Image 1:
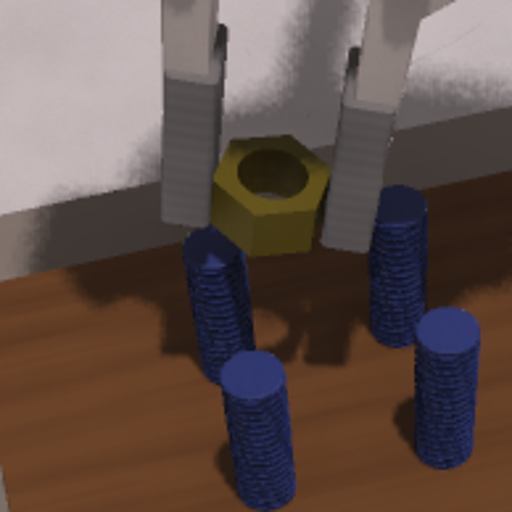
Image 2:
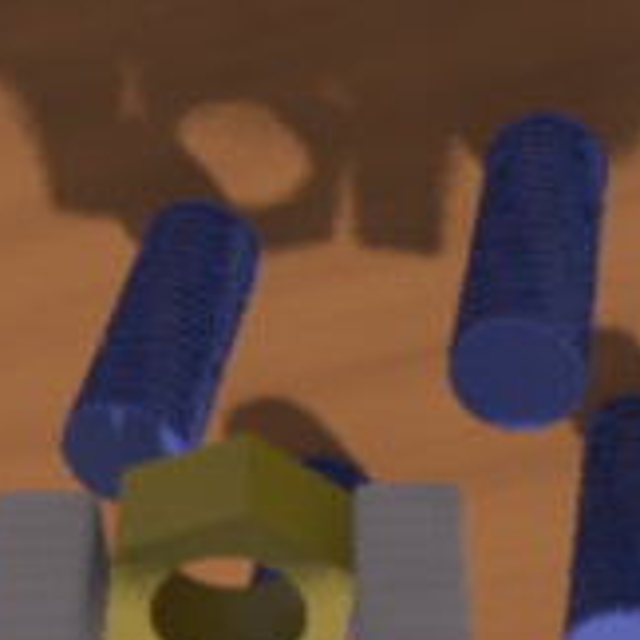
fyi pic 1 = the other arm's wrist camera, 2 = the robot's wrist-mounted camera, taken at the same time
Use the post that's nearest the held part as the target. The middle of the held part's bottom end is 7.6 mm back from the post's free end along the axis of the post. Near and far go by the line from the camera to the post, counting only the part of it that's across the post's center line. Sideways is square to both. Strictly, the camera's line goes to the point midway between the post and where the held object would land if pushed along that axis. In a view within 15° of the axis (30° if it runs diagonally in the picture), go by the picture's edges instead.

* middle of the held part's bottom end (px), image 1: (268, 217)
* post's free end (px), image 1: (212, 245)
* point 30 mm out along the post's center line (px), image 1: (193, 113)
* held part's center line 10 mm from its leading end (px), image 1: (272, 174)
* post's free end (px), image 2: (124, 459)
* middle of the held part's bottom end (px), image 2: (233, 531)
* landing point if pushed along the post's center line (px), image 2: (251, 474)
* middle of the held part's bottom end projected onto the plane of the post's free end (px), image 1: (271, 248)
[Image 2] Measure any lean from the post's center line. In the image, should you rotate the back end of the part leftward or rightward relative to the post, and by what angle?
Leftward, 9°
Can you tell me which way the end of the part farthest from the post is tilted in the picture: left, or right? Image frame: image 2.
Right
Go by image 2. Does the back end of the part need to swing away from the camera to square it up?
Yes
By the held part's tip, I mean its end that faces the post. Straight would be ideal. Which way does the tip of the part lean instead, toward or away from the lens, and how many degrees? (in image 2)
Away from the lens, 3°
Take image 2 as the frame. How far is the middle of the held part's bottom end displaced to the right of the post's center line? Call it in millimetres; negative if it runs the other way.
11
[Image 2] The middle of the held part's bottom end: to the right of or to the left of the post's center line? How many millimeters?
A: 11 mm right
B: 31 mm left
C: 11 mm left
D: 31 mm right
A
